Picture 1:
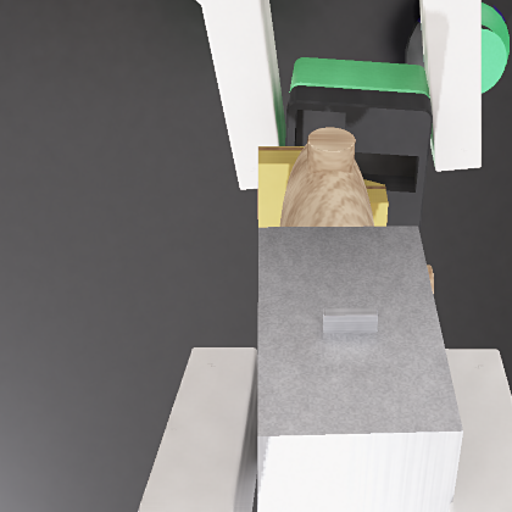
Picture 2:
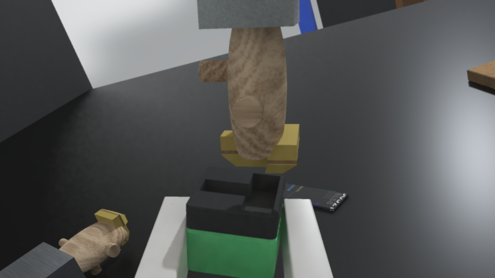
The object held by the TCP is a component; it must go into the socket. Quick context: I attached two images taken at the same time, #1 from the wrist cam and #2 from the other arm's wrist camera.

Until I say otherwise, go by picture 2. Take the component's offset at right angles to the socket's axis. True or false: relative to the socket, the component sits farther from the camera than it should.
False
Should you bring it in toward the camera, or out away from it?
Out away from it
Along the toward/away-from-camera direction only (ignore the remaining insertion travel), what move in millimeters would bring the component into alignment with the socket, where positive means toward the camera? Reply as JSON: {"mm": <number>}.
{"mm": -1.9}
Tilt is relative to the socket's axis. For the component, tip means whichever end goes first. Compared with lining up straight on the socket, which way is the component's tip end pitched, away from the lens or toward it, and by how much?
Toward the lens, 6°
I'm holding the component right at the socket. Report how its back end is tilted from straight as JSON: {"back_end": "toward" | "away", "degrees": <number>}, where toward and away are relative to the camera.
{"back_end": "away", "degrees": 6}
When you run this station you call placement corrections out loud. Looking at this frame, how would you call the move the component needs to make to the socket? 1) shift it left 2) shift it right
1
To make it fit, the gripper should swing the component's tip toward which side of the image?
Left
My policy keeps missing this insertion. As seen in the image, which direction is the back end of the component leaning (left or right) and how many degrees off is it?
Left, 4 degrees
